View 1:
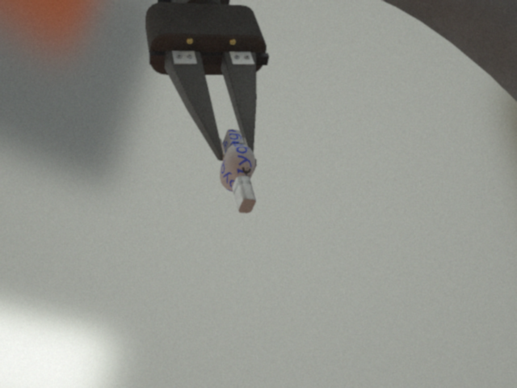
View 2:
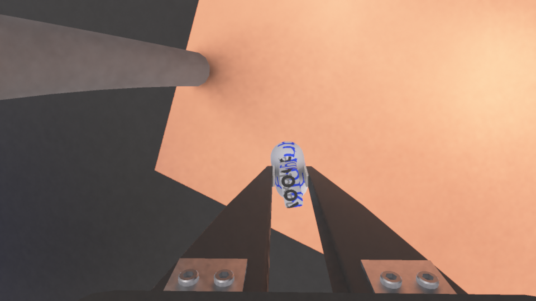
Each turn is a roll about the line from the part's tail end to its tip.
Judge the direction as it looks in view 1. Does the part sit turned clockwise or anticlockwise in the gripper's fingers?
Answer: clockwise
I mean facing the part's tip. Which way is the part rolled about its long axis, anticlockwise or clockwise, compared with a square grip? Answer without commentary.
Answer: clockwise
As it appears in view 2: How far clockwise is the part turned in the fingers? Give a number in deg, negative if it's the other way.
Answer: -9.7
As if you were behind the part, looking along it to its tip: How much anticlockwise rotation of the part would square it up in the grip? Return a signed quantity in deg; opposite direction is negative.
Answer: -9.7
